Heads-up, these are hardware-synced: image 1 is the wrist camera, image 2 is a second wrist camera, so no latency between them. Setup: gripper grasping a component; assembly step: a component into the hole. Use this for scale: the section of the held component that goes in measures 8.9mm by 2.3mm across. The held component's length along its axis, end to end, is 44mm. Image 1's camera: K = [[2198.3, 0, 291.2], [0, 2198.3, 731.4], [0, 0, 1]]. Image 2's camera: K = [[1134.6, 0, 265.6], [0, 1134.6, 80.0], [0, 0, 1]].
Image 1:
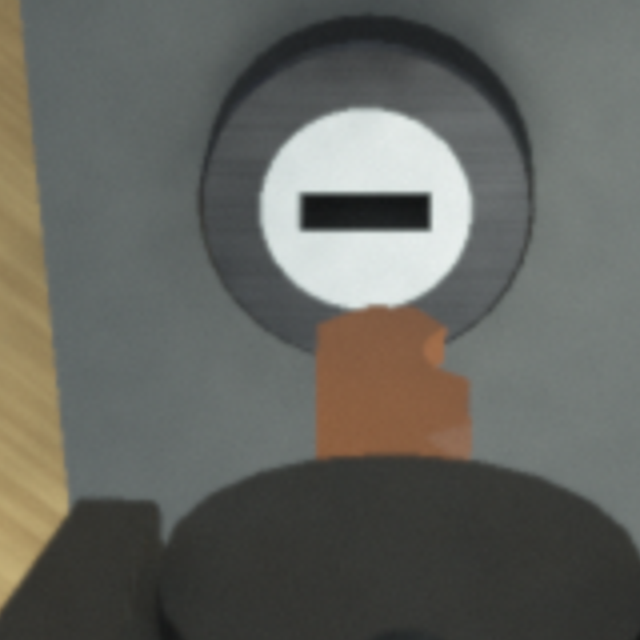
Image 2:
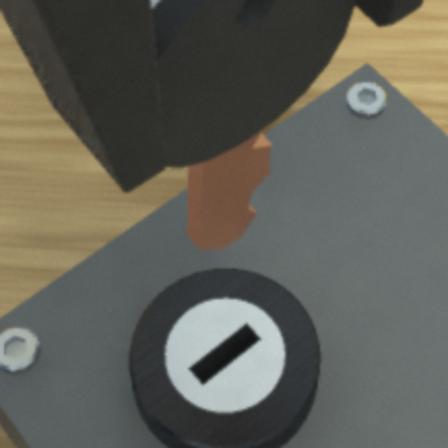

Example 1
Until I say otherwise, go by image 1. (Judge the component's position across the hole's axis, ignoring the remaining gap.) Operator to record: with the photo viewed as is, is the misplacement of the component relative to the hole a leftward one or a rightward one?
Rightward
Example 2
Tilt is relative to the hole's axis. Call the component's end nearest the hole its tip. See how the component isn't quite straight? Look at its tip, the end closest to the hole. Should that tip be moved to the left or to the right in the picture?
Right
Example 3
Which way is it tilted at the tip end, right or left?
left
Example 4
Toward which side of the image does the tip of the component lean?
Left
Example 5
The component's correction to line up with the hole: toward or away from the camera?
Away
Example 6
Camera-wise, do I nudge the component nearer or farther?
farther
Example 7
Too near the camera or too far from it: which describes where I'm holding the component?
Too near the camera.
